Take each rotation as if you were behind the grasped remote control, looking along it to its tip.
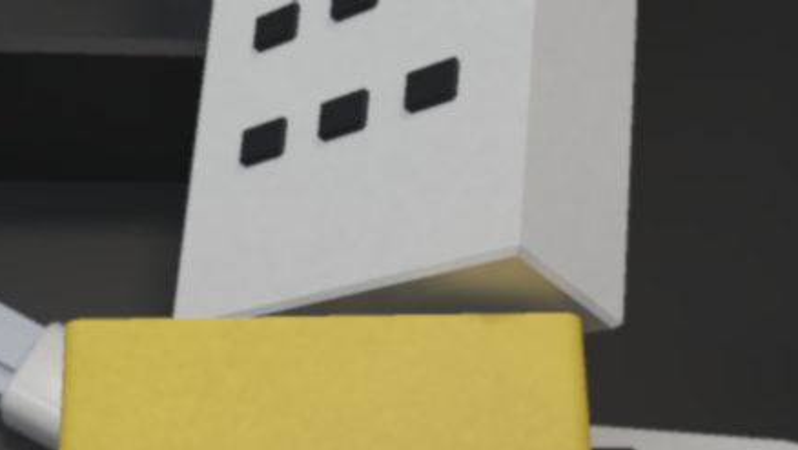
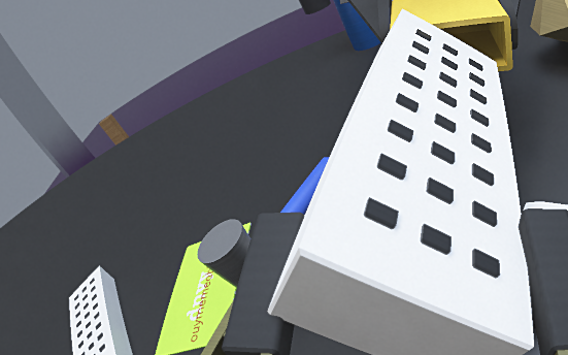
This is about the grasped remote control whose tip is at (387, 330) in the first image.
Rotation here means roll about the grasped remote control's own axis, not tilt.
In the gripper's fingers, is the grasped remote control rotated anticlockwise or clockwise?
clockwise
